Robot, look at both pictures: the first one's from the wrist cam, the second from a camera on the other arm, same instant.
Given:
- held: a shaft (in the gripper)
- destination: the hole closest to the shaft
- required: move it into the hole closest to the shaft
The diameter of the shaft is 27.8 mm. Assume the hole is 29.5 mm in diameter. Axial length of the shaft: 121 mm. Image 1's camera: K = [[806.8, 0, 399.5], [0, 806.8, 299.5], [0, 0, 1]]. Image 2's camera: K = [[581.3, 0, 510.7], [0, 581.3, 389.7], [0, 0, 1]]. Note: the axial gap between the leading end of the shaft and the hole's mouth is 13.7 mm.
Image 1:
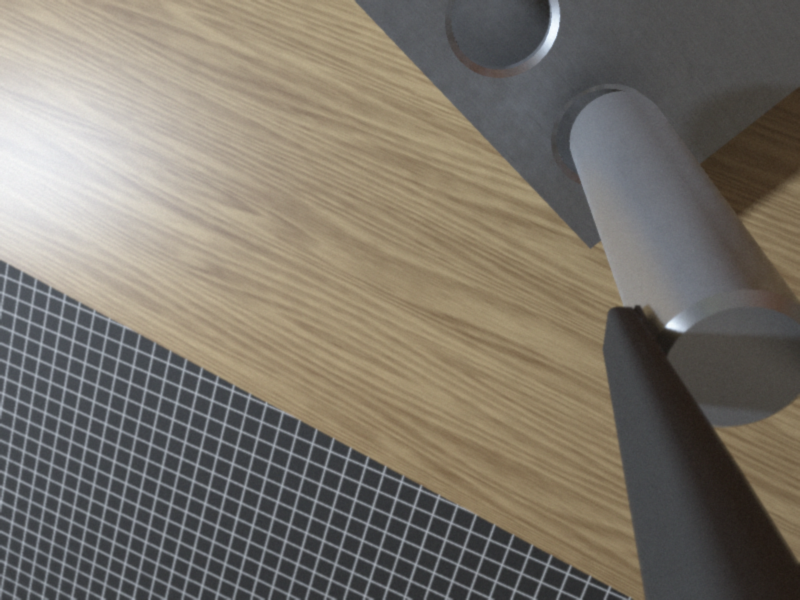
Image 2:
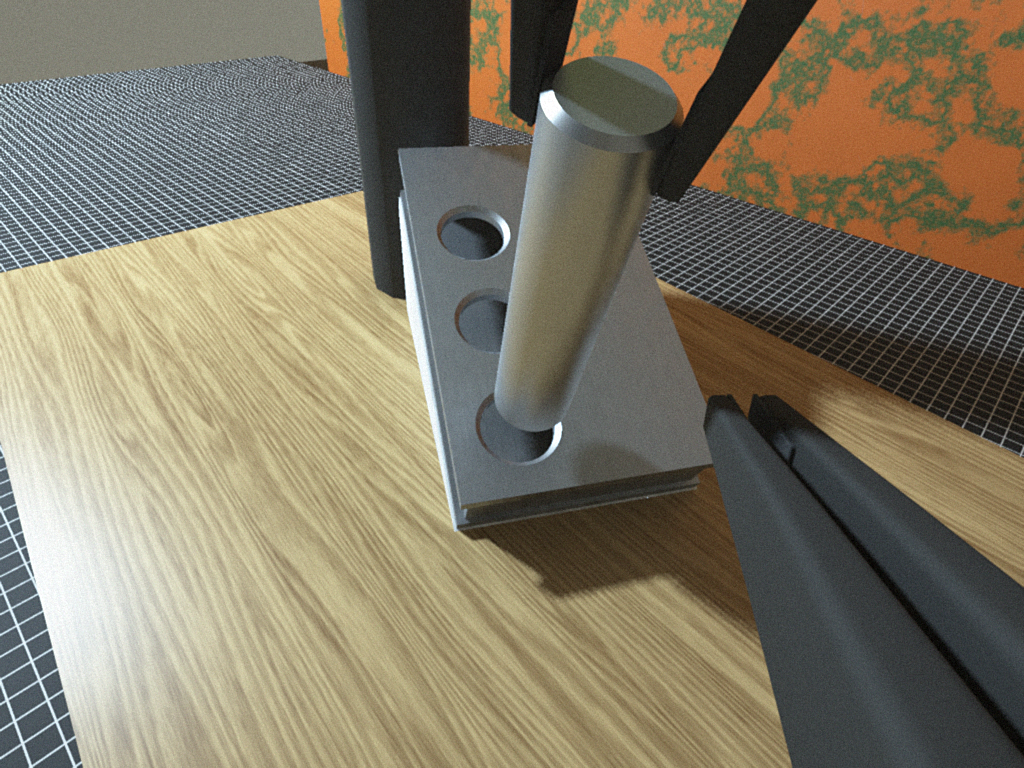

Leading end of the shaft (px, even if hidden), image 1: [616, 136]
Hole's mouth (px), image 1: [604, 137]
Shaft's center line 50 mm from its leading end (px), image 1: [650, 201]
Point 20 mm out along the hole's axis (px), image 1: [618, 158]
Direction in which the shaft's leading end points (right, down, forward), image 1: [0.07, -0.49, 0.87]
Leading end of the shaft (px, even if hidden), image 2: [531, 399]
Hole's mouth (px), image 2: [518, 424]
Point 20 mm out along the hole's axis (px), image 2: [526, 401]
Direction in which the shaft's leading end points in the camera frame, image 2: [-0.10, 0.49, 0.87]
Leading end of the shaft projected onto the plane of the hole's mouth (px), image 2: [525, 415]
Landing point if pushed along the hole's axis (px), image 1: [607, 122]

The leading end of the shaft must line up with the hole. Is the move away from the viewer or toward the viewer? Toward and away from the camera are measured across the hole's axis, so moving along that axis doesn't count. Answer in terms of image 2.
Toward

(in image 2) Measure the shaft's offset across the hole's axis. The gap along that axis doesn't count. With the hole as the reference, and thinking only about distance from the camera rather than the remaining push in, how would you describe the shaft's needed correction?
Closer to the camera

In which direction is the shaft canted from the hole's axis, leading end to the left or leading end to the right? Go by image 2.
Right
